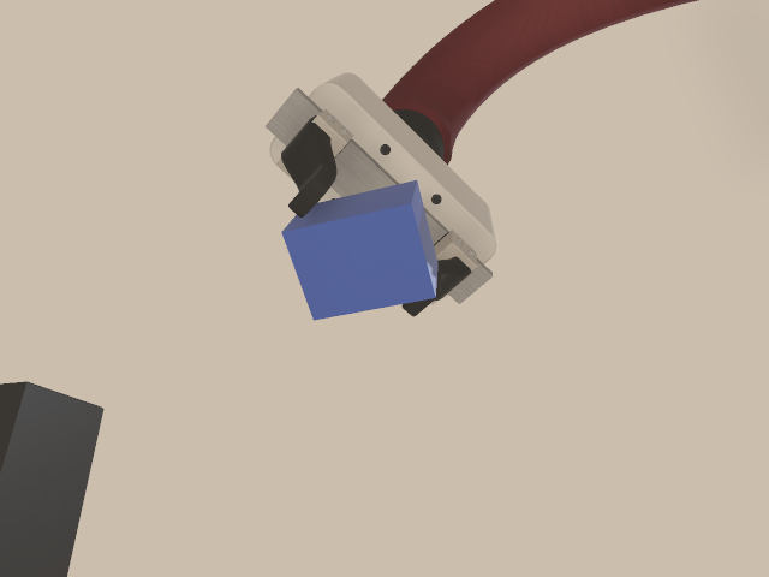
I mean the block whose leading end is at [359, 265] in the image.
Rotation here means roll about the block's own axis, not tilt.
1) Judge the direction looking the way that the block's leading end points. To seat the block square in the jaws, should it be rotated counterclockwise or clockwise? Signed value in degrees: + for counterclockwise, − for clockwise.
-32
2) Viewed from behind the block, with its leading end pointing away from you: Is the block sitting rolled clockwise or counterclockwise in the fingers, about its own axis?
counterclockwise
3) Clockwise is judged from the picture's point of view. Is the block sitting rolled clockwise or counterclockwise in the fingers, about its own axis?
clockwise
